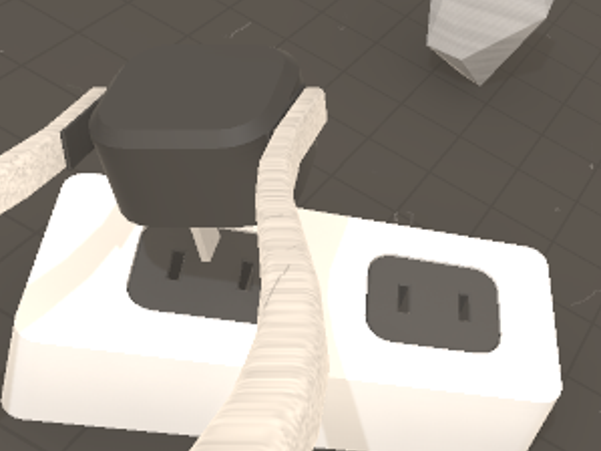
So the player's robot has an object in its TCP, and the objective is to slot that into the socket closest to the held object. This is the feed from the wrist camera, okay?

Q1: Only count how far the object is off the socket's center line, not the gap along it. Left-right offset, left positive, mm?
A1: -5 mm

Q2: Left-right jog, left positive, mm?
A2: 5 mm

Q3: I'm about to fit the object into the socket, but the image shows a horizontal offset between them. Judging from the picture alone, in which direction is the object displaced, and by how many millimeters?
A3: Right, 5 mm.

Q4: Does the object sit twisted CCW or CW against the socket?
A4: It sits twisted 9° CW.

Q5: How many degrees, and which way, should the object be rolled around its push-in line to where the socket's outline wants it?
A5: 9° counterclockwise.

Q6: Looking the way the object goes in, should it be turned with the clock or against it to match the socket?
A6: Against it

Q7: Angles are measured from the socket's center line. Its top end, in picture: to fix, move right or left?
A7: right

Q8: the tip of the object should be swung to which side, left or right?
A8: left

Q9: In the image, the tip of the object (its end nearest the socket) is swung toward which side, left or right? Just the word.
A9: right

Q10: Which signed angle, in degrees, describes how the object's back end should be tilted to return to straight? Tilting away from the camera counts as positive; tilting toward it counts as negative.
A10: +2°

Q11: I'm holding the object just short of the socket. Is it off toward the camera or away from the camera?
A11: It's off away from the camera.

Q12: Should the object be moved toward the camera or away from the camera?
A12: toward the camera
